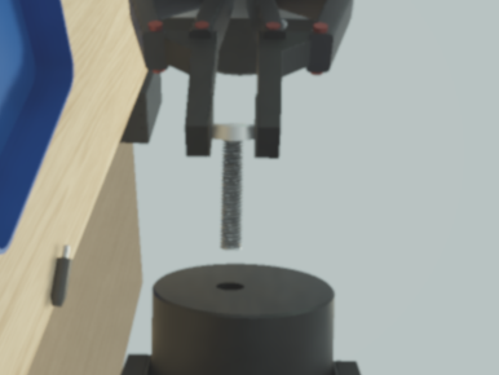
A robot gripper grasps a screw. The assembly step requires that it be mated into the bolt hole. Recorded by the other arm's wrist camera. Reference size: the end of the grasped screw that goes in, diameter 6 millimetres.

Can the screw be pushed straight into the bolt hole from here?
Yes. It's lined up and straight, so push it straight in.
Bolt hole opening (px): [230, 286]
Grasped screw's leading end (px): [230, 248]
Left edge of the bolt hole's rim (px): [216, 286]
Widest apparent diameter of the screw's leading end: 22 px
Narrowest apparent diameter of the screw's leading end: 5 px
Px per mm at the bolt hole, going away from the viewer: 1.1
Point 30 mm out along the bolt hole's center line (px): [232, 172]
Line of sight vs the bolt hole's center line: 73.8°
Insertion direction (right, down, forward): [-0.02, 1.00, 0.06]
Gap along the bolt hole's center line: 10.2 mm
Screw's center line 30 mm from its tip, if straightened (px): [232, 133]
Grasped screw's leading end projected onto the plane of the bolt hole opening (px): [230, 286]
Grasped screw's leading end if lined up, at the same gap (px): [230, 248]
